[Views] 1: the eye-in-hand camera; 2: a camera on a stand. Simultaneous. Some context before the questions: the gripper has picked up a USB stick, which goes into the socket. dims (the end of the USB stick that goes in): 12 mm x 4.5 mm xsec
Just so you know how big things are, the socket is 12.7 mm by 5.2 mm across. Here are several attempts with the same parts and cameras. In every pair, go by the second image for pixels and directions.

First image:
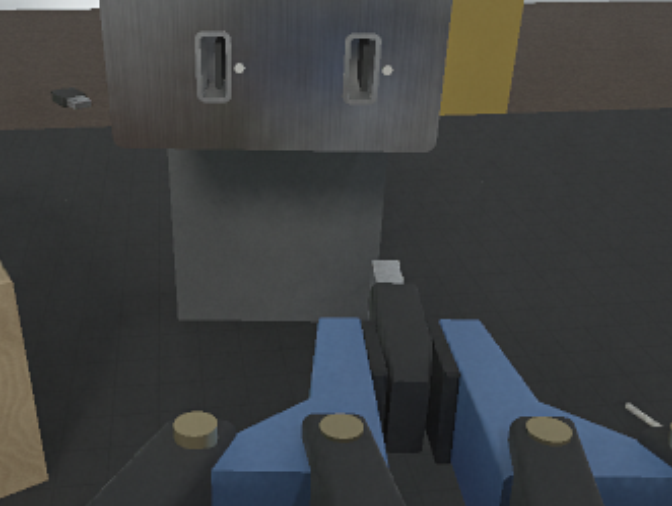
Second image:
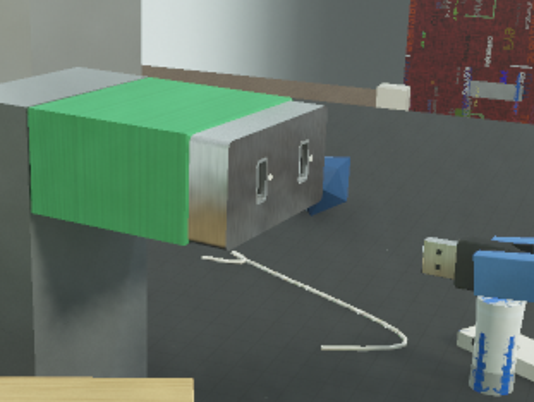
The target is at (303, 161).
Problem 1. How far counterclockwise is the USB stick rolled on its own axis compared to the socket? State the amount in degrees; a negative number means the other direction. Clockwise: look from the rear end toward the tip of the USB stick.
0
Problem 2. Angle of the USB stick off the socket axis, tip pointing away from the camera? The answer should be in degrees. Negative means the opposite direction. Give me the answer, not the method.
+1
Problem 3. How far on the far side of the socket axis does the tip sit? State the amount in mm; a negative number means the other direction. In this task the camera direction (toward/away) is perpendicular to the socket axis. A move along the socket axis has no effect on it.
+9.0
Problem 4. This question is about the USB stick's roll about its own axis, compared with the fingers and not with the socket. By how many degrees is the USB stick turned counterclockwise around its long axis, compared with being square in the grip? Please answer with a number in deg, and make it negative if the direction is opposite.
0

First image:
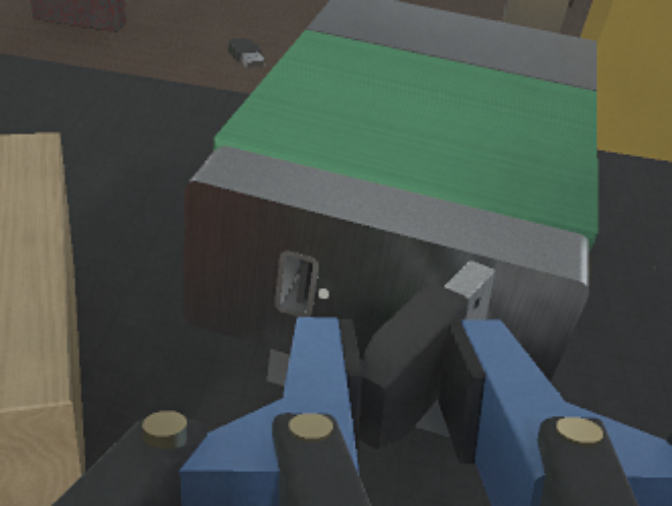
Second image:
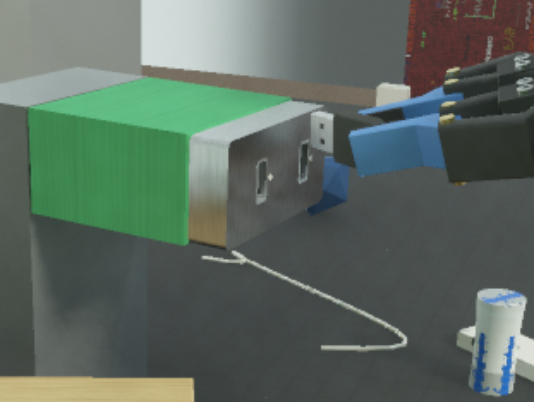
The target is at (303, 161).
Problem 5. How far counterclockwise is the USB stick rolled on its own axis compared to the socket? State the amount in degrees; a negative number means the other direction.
+6
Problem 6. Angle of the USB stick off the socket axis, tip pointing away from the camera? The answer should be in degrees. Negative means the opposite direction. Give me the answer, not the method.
+19
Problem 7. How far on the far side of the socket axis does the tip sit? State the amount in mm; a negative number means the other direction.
-2.7
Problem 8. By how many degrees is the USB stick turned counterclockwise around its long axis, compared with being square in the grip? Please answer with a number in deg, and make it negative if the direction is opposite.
0
